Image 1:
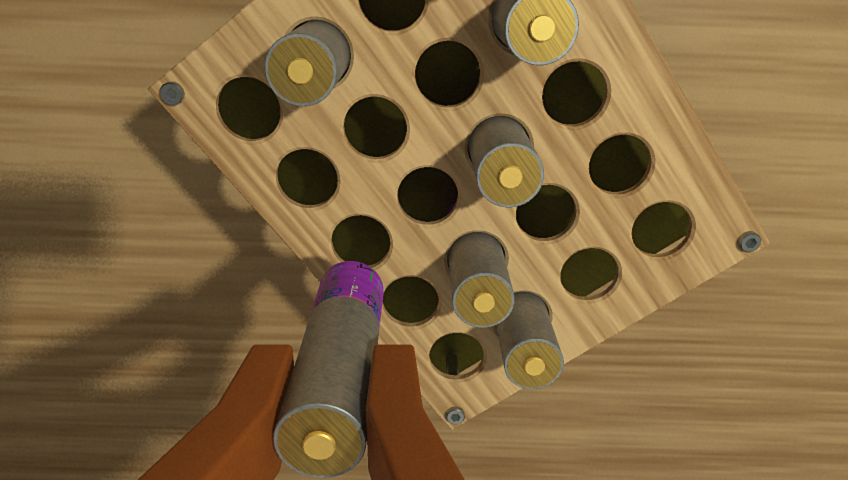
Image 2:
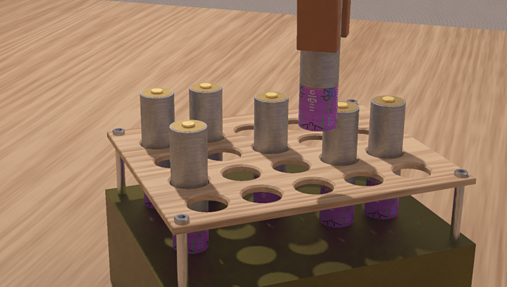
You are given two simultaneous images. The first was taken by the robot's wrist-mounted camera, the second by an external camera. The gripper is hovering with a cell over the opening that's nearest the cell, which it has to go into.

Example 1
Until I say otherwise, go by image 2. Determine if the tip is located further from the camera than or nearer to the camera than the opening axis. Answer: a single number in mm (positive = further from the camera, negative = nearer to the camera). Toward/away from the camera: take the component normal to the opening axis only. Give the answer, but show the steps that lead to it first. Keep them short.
Image 2: tip at [317, 125], opening at [314, 185]
Image 1: tip at [351, 289], opening at [360, 244]
Let g be the gap along the axis, d the offset away from image 2's camera, and s the offset to the right in image 2
s ≈ 0.6 mm
In image 2 it looks 28.5 mm out along the axis: 0.91 g + 0.41 d = 28.5
In image 1 it looks 0.3 mm across the axis (right is positive): 0.92 d + 0.4 s = 0.3
Solving: g = 31.3 mm, d = 0.1 mm
Answer: +0.1
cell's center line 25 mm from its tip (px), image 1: [342, 335]
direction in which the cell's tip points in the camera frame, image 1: [0.00, -0.40, 0.92]
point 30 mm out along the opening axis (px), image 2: [316, 127]
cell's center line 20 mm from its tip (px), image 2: [318, 85]
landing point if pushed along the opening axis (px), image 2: [315, 185]
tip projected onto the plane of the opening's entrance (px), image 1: [361, 245]
